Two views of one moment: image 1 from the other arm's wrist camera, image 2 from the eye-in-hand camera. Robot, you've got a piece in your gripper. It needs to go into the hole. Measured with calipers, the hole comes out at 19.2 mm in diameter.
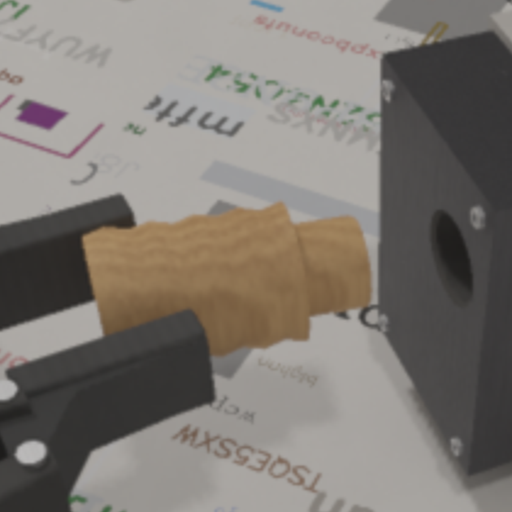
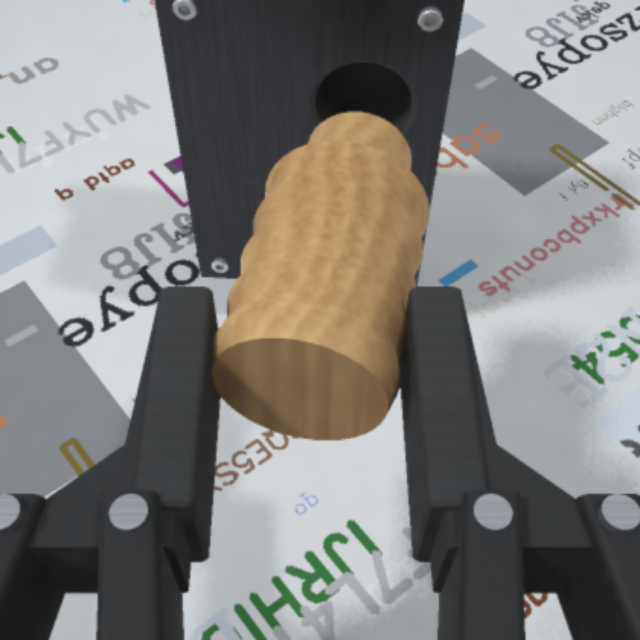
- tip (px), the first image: (360, 260)
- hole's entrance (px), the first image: (451, 259)
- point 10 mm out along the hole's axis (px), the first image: (407, 271)
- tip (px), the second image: (360, 153)
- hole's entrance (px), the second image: (363, 107)
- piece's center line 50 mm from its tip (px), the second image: (301, 384)
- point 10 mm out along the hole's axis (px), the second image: (361, 141)
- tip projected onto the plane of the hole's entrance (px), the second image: (364, 80)
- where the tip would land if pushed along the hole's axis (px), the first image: (452, 236)
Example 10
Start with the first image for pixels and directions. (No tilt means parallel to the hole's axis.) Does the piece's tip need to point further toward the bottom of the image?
No
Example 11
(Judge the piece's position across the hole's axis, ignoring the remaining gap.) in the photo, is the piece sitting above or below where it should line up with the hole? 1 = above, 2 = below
1
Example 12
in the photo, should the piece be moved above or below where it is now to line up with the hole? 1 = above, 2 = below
2
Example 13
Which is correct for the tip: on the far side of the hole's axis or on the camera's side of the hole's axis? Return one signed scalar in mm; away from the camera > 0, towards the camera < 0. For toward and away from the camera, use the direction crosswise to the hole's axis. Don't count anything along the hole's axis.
-4.4
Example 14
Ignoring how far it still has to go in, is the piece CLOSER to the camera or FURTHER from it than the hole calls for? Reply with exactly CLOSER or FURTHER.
CLOSER
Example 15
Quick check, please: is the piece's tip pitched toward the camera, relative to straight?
Yes
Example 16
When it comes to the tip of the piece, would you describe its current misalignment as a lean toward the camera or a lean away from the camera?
Toward
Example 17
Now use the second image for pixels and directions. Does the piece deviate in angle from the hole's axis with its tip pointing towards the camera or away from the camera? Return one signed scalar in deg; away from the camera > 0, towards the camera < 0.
0
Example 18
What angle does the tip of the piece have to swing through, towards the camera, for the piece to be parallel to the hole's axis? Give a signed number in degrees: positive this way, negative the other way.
0
